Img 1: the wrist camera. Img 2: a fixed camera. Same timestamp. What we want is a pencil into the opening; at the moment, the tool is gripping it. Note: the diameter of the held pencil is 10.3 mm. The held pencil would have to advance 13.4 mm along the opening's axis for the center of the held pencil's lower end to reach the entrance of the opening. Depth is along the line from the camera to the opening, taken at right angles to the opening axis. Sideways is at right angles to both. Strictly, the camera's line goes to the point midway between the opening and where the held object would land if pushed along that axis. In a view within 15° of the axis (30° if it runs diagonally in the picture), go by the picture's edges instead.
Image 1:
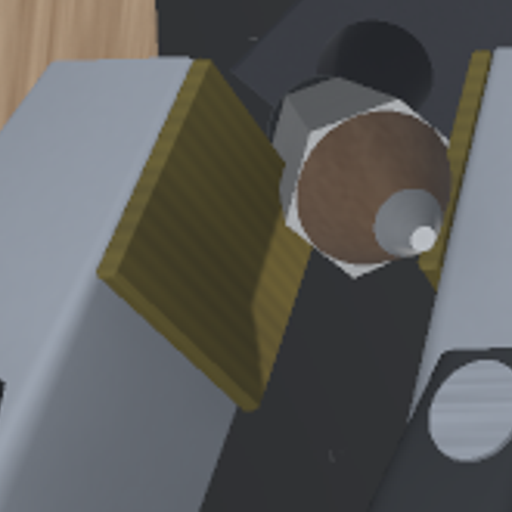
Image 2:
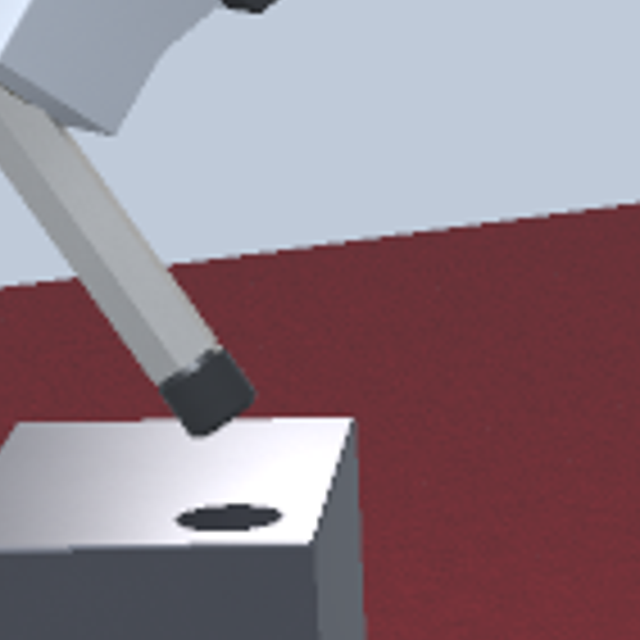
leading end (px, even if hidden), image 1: (319, 122)
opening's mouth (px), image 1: (375, 74)
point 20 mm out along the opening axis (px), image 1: (306, 155)
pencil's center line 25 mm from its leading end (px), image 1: (333, 137)
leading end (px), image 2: (227, 420)
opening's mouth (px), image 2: (229, 518)
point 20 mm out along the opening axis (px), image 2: (221, 368)
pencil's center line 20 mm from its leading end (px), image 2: (136, 293)
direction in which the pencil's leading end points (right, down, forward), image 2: [0.55, 0.81, 0.22]
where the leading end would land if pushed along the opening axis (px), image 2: (233, 520)
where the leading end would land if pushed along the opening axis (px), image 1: (364, 71)

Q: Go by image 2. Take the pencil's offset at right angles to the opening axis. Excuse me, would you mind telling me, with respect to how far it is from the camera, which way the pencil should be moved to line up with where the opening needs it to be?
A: Farther from the camera

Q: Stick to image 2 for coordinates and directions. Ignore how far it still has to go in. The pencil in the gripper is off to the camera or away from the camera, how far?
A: To the camera, 1 mm.

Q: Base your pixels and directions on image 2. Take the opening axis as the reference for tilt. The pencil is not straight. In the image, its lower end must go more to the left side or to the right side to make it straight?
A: left

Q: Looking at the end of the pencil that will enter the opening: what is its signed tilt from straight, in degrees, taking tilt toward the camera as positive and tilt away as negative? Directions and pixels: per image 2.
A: 7°

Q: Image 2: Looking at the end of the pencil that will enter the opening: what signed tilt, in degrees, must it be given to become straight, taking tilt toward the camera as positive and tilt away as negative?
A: -7°

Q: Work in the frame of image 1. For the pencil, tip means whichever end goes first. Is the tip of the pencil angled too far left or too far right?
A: Too far left

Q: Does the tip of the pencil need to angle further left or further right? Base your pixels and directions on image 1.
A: Further right
